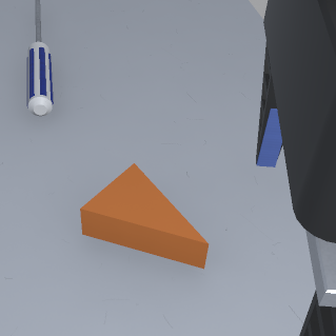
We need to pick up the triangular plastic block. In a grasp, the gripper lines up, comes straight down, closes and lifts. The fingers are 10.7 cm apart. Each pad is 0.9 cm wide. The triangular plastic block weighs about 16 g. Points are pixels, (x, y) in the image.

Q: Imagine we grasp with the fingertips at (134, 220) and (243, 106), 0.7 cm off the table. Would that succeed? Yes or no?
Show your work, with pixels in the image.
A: Way in: a finger hits the triangular plastic block at (126, 200).
Answer: No
